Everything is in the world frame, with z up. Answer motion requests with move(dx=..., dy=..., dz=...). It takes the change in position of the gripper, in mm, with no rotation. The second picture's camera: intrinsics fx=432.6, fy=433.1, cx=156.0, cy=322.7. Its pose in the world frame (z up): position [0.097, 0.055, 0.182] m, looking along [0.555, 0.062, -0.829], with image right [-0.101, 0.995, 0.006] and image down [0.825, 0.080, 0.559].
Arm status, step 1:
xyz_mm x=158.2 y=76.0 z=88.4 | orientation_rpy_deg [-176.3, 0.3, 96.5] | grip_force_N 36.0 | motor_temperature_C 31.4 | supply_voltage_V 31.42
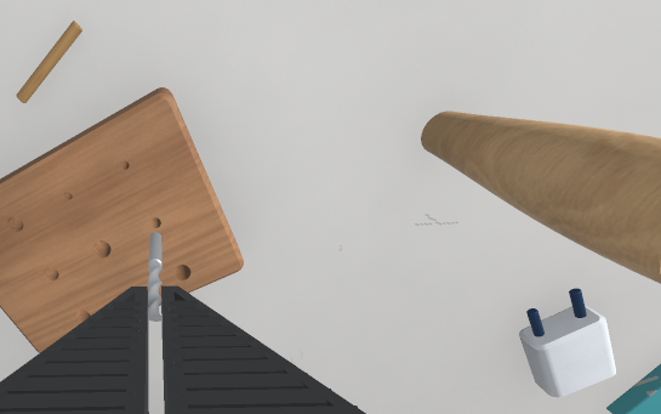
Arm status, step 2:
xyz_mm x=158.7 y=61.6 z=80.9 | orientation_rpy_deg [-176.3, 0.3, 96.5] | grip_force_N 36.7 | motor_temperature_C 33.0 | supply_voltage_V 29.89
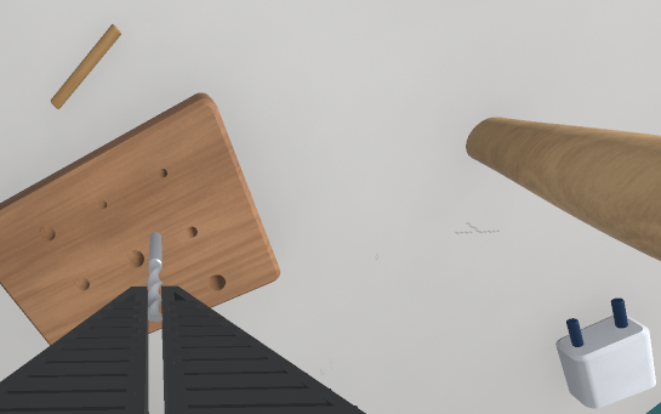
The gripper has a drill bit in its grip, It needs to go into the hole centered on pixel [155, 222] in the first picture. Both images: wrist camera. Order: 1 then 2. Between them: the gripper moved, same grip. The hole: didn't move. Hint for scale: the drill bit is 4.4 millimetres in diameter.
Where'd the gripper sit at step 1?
x=158.2 y=76.0 z=88.4
